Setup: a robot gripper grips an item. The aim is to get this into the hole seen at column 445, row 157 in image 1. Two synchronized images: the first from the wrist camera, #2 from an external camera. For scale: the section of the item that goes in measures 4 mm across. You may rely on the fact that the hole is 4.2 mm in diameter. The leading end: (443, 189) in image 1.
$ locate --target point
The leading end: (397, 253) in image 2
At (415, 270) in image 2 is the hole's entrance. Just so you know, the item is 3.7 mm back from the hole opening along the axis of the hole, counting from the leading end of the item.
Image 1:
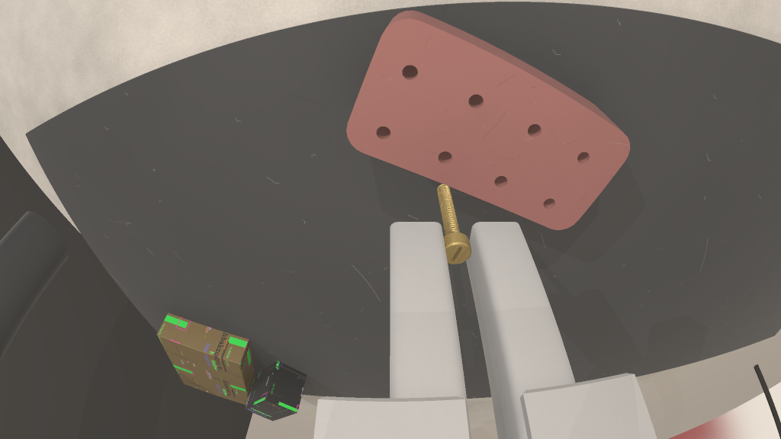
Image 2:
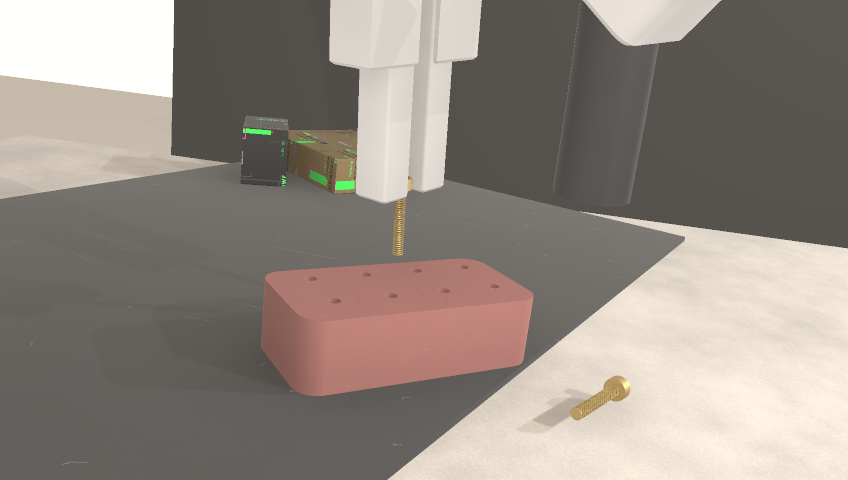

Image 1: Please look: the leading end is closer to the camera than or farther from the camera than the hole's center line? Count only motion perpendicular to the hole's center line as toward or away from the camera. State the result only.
farther
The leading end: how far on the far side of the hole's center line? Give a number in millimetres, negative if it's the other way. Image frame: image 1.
+9
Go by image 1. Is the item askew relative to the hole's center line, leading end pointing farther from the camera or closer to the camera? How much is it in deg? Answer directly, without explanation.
1 degree closer
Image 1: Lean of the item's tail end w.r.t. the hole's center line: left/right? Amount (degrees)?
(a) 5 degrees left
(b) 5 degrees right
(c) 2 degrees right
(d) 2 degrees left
b
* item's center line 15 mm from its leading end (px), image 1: (449, 219)
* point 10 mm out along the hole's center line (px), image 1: (446, 174)
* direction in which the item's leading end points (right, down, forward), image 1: [0.00, -0.63, 0.78]
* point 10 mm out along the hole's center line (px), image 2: (418, 243)
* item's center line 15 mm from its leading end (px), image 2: (399, 214)
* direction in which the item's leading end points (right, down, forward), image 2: [-0.06, 0.94, 0.35]
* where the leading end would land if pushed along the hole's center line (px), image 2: (396, 263)
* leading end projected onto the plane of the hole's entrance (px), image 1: (442, 182)
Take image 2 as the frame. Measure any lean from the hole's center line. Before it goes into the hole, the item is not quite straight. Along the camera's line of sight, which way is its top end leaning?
Toward the camera
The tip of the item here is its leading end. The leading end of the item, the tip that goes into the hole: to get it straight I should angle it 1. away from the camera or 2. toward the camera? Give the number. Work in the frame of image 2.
2
